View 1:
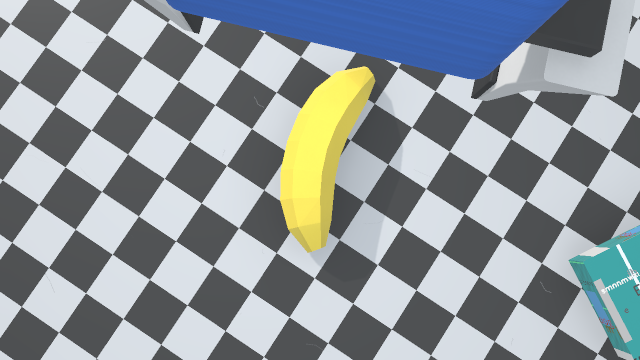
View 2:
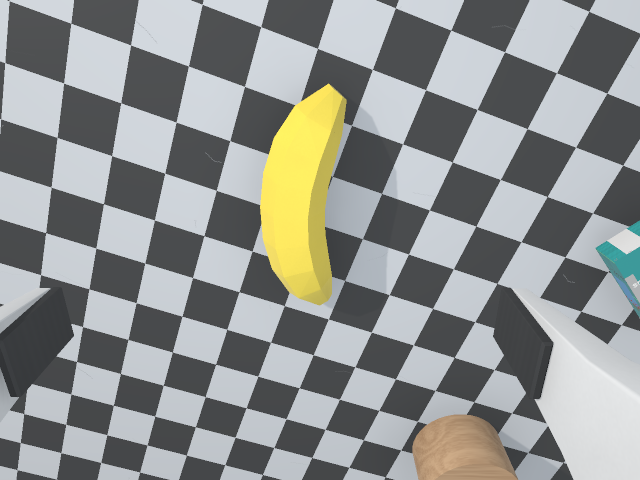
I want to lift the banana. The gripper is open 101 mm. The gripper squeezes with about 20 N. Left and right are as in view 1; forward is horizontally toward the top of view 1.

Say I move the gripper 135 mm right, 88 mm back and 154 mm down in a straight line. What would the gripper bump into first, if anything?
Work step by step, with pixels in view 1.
Path of the gripper's tip: [338, 48] to [540, 265]
Height above the table: 142 mm to -12 mm
After 179 mm, a finger hits the deck of cards at [603, 251].
Answer: The deck of cards
